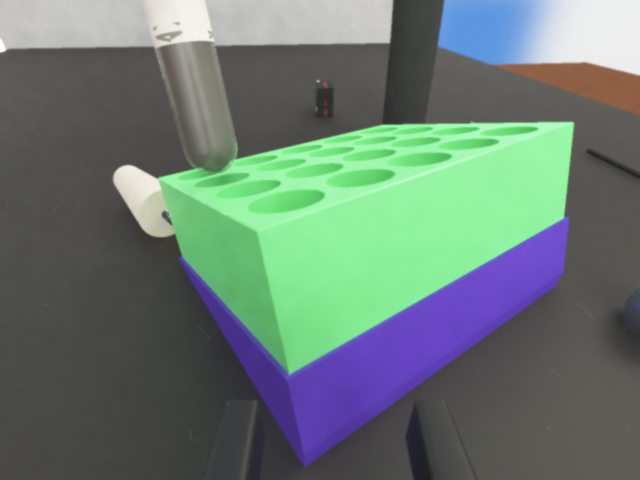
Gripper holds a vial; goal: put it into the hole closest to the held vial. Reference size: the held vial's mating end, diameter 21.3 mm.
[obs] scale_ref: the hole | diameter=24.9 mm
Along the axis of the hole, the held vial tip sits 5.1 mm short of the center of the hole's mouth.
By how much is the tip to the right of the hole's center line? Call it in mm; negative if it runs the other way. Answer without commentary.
-1.4

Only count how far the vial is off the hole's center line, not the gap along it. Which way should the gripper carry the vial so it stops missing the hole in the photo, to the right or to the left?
It should carry it to the right.

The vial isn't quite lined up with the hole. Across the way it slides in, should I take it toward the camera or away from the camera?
away

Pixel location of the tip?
(217, 172)

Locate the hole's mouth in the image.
(222, 179)

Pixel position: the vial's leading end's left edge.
(212, 173)

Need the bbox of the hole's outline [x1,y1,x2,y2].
[194, 172, 249, 187]

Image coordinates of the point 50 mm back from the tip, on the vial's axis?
(183, 39)

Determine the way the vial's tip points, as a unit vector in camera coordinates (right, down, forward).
[0.15, 0.92, 0.37]

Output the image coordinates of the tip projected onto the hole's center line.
(219, 168)

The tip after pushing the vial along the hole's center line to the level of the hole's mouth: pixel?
(220, 184)
